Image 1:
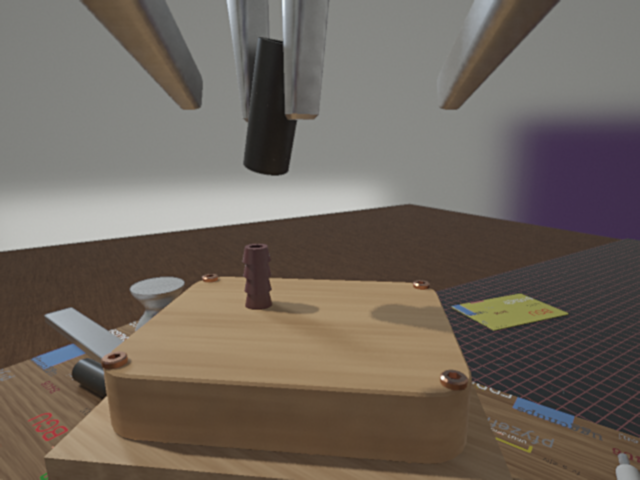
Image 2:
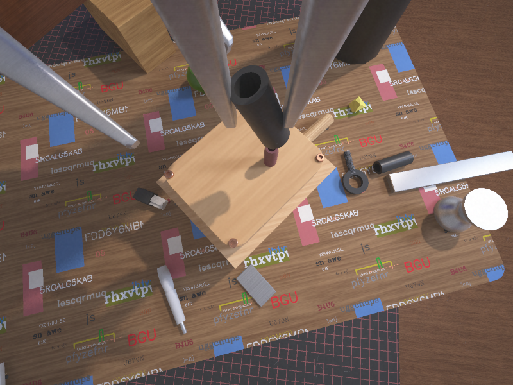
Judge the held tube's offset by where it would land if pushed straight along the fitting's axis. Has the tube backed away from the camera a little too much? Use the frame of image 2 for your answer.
No

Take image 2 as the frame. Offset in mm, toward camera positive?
5.1 mm

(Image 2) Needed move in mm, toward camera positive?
-5.1 mm

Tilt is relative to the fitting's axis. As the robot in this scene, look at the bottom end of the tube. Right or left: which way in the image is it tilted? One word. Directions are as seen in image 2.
right

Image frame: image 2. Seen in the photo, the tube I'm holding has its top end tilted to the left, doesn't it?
Yes

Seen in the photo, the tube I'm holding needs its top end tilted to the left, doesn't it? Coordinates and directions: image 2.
No

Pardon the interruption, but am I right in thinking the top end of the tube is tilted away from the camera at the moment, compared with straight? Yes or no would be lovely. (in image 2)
No

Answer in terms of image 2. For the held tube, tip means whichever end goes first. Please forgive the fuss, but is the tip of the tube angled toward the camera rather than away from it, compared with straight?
No
